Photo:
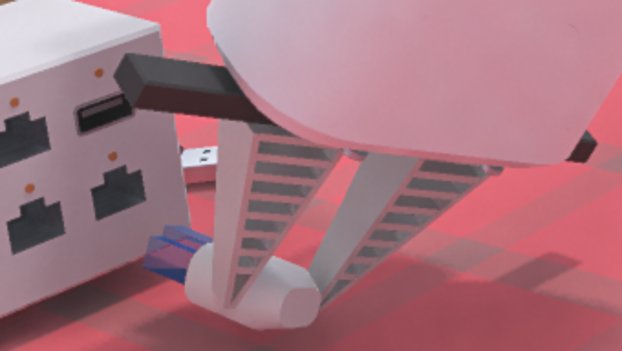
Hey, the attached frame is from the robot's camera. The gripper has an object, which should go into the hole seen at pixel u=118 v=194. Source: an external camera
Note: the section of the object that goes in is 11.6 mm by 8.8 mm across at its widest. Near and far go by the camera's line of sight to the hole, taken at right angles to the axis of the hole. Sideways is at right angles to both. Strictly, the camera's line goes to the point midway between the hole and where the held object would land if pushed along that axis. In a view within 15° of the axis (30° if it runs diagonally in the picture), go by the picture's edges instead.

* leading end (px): (166, 251)
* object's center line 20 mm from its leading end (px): (233, 279)
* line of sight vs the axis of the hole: 35°
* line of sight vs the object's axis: 47°
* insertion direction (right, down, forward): [-0.70, -0.08, 0.71]
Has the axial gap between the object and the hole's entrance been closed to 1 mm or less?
no
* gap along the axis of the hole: 15 mm
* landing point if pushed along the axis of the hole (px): (125, 235)
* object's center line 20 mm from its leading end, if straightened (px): (222, 273)
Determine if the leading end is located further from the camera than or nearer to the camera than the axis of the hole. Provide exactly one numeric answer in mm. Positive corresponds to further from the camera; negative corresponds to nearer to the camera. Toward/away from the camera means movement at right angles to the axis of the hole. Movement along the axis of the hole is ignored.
+6
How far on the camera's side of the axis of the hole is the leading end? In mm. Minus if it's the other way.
-6
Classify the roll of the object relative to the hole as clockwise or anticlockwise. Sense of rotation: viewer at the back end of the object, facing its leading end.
clockwise
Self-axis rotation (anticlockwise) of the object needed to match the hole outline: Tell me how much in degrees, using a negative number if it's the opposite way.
+24
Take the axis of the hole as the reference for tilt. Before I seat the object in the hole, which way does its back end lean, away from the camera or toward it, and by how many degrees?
Away from the camera, by 10 degrees.
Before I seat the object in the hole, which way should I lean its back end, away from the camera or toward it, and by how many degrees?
Toward the camera, by 10 degrees.
